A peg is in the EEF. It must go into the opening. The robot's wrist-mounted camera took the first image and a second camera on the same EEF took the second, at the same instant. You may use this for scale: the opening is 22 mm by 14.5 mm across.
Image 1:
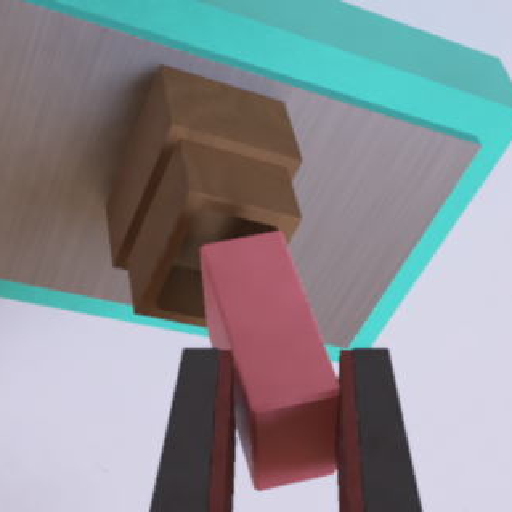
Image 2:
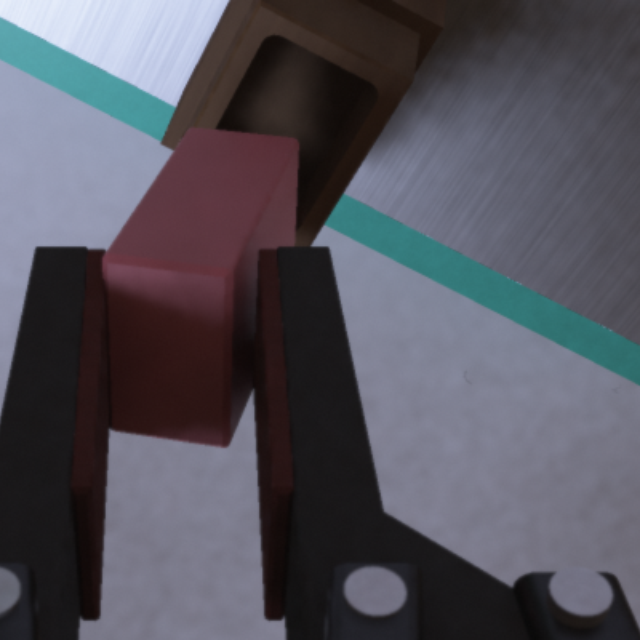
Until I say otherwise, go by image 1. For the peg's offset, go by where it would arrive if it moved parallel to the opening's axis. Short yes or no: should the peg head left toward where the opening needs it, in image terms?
Yes
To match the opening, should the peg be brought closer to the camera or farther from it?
Farther
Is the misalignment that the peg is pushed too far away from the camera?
No
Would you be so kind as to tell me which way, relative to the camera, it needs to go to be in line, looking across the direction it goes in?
Away from the camera
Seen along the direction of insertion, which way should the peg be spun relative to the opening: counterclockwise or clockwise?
It should be spun clockwise.
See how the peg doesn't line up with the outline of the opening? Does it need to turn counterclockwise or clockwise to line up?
clockwise
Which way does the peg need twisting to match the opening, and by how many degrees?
Clockwise, 26°
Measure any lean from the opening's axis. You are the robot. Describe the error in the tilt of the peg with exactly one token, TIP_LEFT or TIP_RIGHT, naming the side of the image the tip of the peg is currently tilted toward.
TIP_LEFT
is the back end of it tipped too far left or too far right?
right
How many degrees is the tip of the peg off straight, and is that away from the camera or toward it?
3°, toward the camera
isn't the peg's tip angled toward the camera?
yes
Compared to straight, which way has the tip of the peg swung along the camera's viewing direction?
Toward the camera
